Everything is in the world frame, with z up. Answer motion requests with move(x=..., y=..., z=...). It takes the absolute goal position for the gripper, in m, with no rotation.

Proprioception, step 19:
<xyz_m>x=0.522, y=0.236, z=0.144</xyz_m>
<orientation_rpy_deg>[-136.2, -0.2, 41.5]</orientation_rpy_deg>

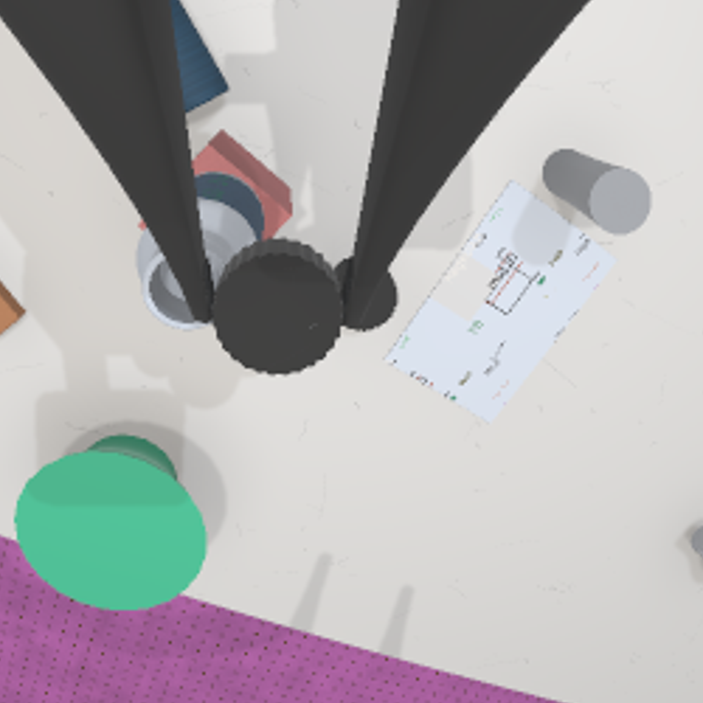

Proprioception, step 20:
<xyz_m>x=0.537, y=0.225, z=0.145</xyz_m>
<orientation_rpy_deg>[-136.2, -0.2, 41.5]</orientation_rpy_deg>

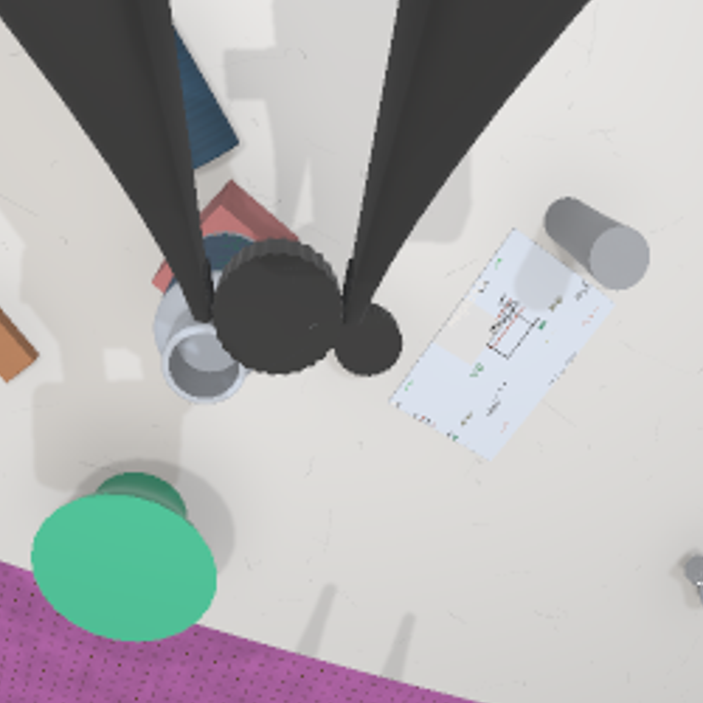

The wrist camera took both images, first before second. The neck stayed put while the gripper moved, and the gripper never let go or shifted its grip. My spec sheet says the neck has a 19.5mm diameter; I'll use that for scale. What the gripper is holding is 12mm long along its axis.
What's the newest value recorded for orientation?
[-136.2, -0.2, 41.5]
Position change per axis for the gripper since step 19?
x=0.015, y=-0.011, z=0.001
